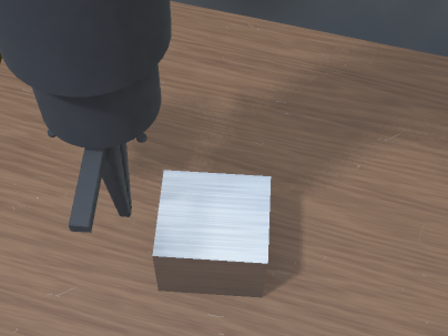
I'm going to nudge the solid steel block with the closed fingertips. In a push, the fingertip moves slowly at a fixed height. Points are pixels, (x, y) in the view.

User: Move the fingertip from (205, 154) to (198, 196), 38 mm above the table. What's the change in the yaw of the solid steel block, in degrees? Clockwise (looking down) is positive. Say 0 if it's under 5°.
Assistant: -8
